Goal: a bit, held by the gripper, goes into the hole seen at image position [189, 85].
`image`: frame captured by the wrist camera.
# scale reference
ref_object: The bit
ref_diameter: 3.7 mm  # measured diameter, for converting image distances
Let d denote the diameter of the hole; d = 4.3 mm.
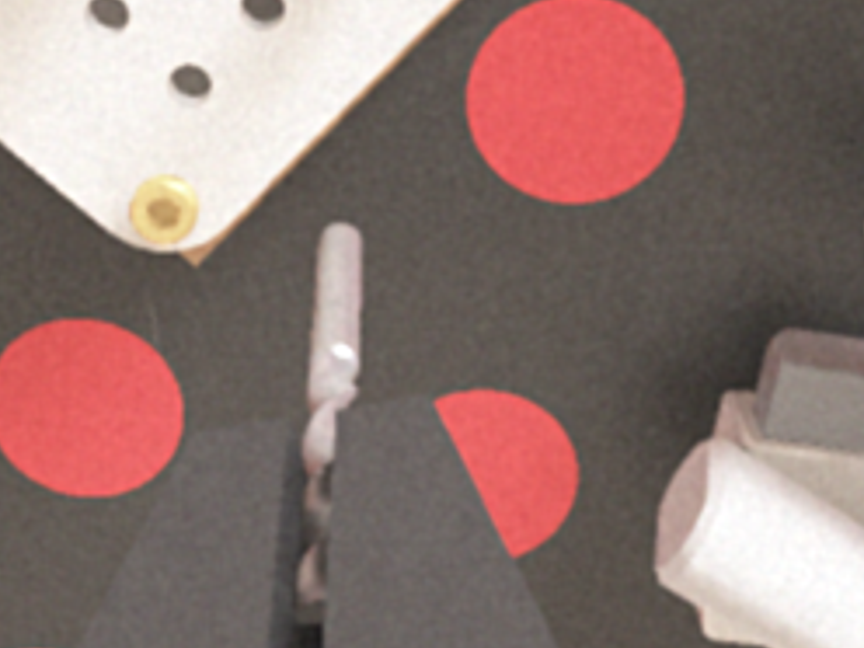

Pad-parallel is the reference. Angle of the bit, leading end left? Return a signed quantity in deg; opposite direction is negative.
0
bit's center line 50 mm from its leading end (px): (325, 535)
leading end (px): (340, 241)
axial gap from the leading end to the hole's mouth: 7.1 mm
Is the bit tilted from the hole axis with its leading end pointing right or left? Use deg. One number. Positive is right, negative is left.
-1
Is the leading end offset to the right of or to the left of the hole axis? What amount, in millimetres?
right, 16.4 mm
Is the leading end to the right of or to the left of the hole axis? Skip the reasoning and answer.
right
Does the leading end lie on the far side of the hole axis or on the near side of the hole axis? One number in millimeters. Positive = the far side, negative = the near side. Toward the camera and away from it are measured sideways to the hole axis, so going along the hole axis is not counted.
+9.2
